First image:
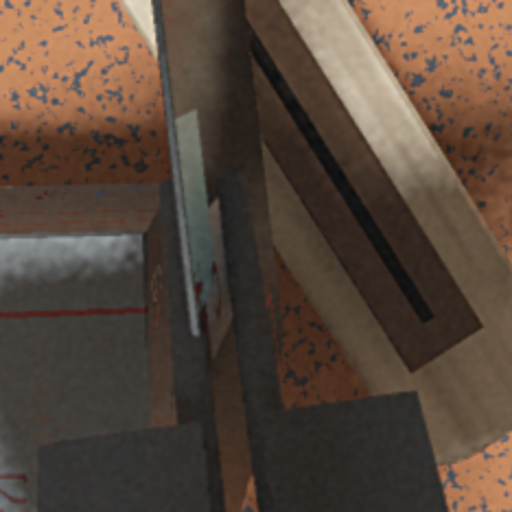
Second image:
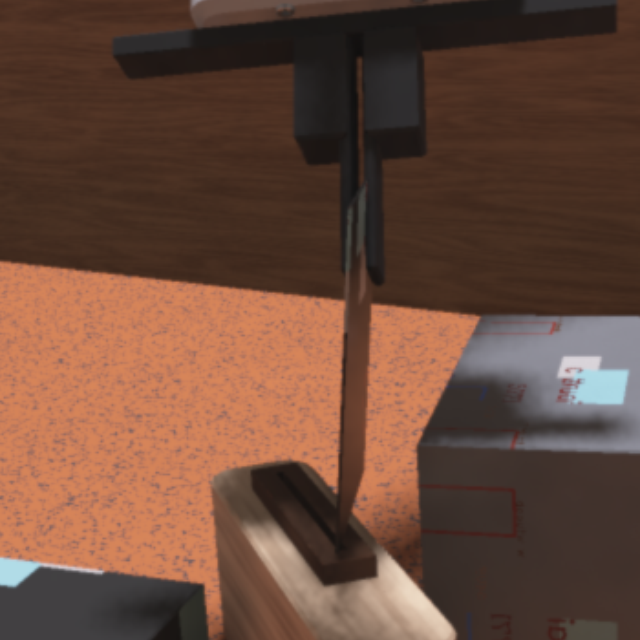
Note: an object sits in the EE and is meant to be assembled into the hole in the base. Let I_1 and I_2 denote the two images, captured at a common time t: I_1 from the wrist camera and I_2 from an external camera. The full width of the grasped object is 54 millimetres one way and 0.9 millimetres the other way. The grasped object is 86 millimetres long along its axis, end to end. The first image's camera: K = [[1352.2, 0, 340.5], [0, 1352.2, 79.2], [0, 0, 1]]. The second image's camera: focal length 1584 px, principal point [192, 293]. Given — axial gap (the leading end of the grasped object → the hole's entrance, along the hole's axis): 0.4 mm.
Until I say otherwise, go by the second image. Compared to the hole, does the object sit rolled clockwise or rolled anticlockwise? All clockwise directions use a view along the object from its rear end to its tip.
Clockwise

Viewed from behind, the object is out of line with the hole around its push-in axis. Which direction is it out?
Clockwise

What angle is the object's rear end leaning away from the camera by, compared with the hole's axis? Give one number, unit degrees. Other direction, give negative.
0

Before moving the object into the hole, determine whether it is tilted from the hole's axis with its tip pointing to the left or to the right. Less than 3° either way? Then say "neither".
Left

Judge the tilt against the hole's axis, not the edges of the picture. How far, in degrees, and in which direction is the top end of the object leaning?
5° to the right

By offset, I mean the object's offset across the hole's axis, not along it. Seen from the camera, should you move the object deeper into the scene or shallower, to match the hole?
Deeper

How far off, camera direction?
3 mm too close to the camera.
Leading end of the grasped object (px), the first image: [261, 169]
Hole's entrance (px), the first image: [334, 171]
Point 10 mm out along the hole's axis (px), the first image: [338, 177]
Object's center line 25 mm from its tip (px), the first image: [247, 188]
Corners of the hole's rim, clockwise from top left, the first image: [231, 23], [244, 15], [435, 316], [422, 324]
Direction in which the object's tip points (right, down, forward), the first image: [0.02, -0.04, 1.00]
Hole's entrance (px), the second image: [309, 508]
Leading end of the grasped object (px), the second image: [350, 510]
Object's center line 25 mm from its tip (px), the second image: [354, 419]
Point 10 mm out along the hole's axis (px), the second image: [306, 472]
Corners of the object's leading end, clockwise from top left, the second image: [360, 473], [363, 473], [339, 551], [335, 551]
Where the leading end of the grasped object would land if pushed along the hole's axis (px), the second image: [350, 511]
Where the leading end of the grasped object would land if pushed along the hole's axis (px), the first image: [261, 168]

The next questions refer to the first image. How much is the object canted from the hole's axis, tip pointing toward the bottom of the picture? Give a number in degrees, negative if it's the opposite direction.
-1
